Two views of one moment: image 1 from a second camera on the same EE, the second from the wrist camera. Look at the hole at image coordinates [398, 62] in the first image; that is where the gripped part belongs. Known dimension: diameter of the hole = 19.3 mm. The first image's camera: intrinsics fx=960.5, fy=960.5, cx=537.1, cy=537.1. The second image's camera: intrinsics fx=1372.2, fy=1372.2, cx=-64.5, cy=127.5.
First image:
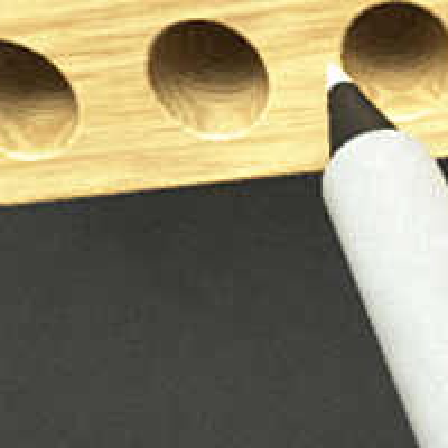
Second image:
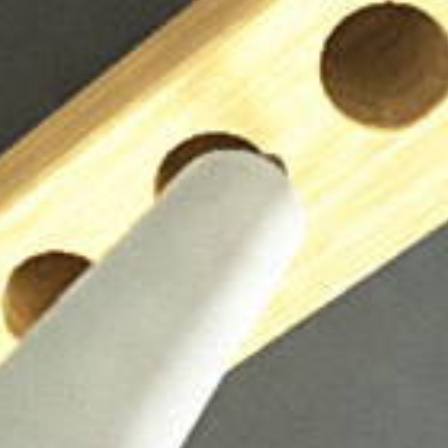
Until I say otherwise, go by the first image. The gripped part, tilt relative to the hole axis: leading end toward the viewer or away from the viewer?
toward
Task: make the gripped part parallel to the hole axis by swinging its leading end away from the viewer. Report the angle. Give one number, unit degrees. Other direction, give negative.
9
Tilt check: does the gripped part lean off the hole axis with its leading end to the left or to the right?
left
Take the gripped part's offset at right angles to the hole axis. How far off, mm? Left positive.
11.2 mm
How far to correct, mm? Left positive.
-11.2 mm
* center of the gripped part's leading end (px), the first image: [331, 68]
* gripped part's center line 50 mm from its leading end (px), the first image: [423, 281]
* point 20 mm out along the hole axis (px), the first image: [408, 123]
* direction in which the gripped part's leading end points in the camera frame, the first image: [-0.36, -0.82, 0.44]
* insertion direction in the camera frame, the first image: [-0.16, -0.78, 0.61]
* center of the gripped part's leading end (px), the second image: [278, 157]
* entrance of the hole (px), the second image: [214, 191]
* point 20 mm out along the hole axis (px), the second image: [217, 235]
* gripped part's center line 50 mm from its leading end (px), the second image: [192, 270]
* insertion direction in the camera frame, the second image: [0.17, -0.26, 0.95]
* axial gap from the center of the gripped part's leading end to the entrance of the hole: 1.9 mm
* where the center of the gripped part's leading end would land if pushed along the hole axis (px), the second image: [277, 153]
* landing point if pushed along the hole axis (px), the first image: [331, 63]
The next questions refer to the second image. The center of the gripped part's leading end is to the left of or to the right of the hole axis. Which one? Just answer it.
right
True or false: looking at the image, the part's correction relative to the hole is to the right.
False
